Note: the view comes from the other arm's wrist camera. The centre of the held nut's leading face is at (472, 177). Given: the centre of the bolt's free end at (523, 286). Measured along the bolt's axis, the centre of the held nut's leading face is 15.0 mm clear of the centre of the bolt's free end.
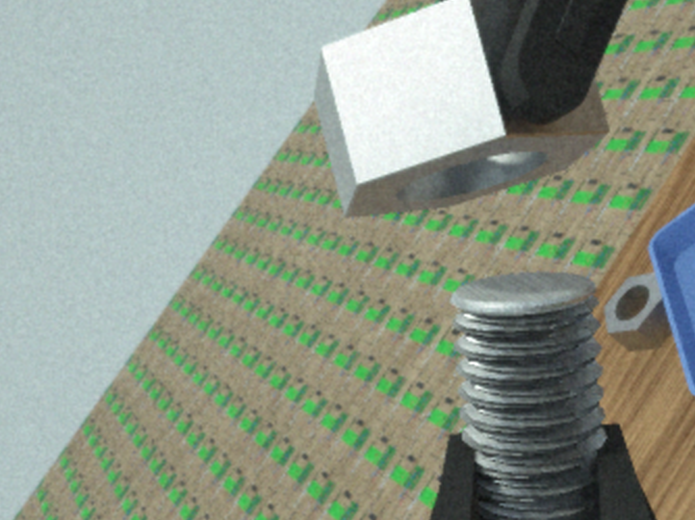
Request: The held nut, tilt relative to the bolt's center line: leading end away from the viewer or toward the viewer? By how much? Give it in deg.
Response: 16.7° toward
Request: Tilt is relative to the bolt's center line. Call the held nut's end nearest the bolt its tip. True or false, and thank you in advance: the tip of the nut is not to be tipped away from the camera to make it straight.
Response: False
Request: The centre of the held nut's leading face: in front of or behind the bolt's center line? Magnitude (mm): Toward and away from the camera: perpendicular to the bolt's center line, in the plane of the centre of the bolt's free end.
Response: 1 mm in front
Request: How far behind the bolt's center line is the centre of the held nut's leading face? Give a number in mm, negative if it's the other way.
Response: -1
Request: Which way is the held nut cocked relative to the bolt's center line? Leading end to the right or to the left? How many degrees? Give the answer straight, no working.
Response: 10.5° right
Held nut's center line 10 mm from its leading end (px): (452, 103)
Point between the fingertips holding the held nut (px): (451, 162)
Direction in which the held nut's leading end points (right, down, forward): [0.26, 0.96, -0.06]
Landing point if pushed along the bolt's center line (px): (482, 291)
